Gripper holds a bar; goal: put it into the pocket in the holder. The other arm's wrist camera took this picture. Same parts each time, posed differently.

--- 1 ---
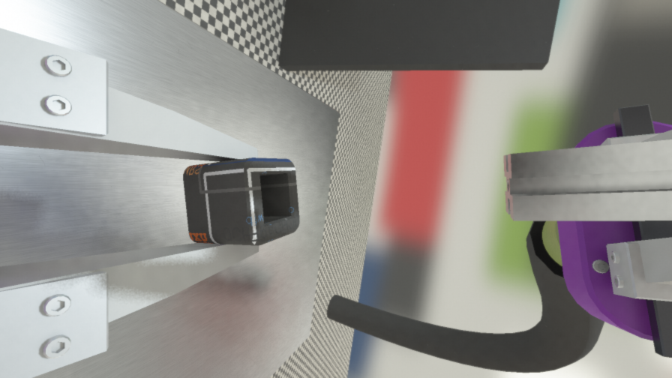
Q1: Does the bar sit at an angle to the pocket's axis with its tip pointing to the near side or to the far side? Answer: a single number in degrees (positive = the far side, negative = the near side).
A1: 0
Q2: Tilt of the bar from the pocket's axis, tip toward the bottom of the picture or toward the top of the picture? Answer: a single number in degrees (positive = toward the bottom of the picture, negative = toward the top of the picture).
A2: 0

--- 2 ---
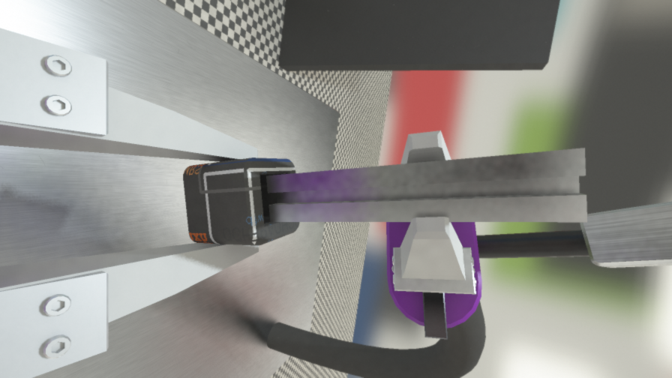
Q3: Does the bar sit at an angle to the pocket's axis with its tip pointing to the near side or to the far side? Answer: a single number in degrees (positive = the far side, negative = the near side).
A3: 0
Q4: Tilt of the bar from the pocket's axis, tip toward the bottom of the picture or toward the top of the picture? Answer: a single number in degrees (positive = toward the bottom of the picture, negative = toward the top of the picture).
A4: 0

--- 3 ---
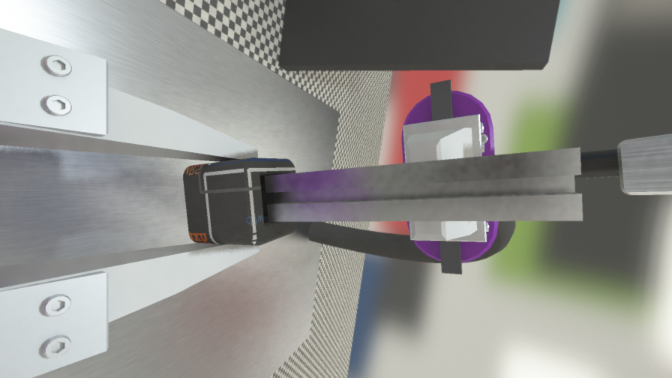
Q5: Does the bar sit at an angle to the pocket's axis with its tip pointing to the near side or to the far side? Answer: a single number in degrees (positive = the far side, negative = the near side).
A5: 0
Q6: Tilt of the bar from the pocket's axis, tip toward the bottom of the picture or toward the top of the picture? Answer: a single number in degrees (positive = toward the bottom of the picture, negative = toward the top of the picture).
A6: 0

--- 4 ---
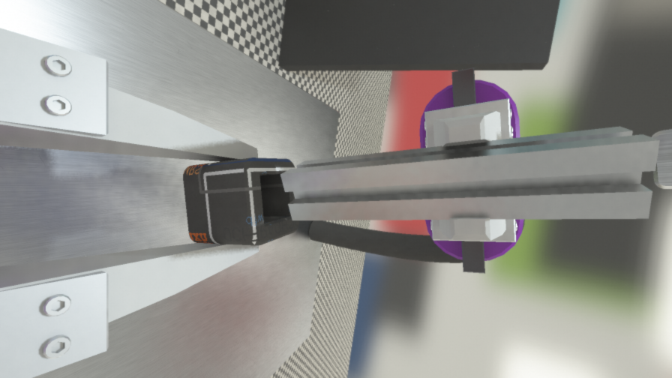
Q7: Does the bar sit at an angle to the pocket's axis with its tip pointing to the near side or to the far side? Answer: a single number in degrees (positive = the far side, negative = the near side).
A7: 0
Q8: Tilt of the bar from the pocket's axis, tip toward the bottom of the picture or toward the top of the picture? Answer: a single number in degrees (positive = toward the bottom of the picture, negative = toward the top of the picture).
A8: 0

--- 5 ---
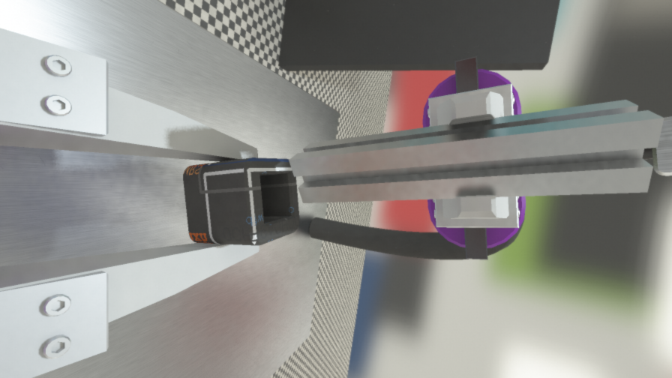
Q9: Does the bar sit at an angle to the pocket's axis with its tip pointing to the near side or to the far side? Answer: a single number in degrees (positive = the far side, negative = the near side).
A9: 0
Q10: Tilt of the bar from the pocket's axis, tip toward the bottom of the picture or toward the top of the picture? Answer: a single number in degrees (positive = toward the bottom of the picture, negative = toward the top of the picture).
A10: 0

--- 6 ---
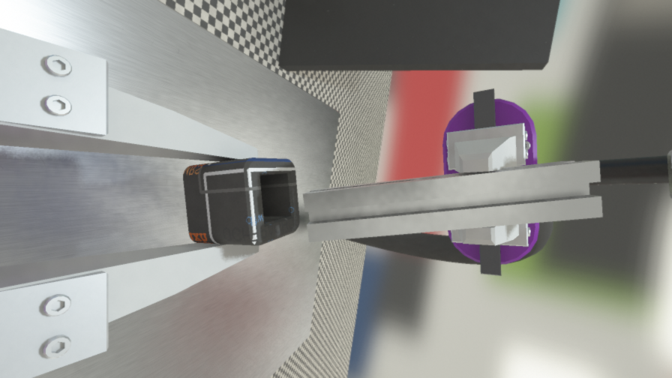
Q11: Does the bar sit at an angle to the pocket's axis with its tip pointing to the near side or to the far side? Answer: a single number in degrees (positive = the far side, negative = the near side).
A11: -17
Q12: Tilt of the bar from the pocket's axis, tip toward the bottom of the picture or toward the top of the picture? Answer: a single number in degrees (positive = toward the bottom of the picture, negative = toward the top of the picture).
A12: 4

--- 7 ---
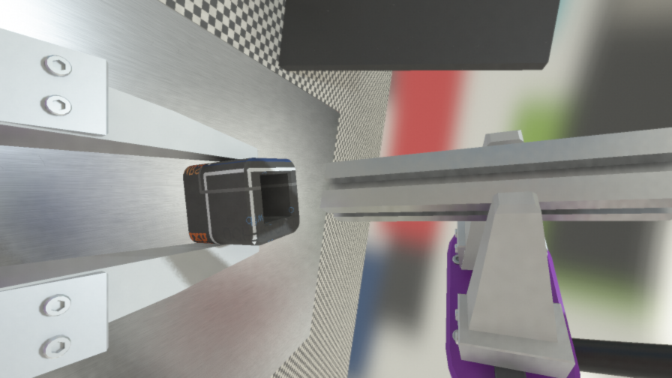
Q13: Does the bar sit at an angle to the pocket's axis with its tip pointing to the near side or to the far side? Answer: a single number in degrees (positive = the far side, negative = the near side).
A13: 0
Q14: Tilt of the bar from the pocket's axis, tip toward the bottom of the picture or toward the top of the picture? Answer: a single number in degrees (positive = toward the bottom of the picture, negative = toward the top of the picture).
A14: 0
